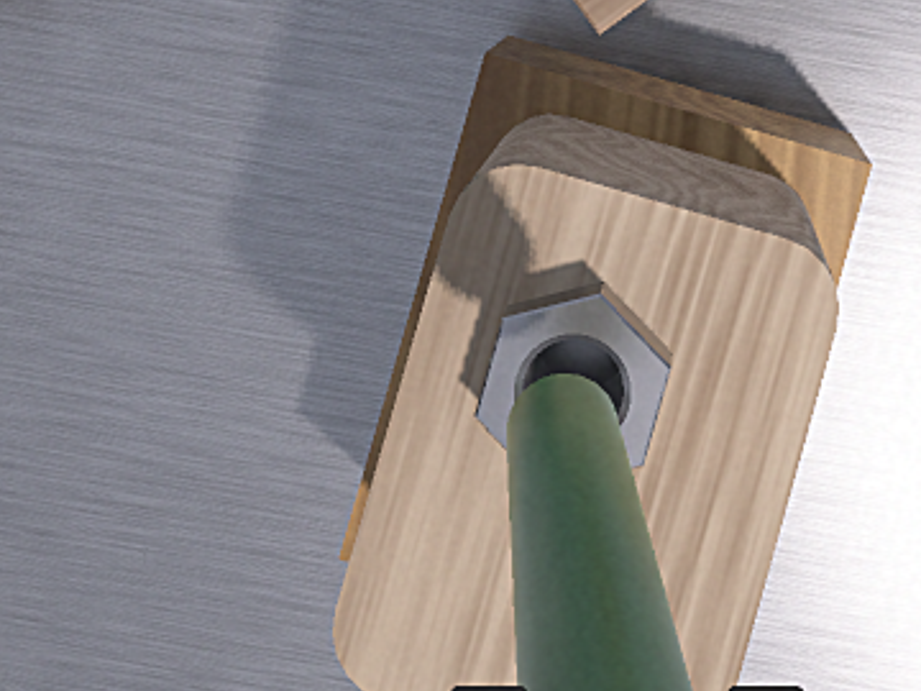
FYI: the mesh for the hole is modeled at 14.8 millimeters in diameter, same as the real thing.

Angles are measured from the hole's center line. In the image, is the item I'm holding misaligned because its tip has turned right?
No

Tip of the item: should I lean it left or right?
Right.

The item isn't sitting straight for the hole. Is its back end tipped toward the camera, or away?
Toward

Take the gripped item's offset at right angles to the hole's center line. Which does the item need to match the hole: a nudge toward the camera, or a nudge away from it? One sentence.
It needs a nudge away from the camera.

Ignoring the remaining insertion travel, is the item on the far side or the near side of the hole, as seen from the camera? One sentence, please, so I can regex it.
It is on the near side.

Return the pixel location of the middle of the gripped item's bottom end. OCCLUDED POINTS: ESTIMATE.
(562, 430)

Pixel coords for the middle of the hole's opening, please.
(572, 393)

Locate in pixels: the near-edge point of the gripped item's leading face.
(575, 374)

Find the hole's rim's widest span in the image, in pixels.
103 px

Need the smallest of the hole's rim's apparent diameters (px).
101 px

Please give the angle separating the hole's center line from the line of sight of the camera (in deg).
18°

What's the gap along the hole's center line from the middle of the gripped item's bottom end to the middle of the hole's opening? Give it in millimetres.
25.1 mm

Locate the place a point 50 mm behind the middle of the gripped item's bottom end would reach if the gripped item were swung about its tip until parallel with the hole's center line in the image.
(520, 606)

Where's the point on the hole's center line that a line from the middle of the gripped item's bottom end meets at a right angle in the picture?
(557, 454)
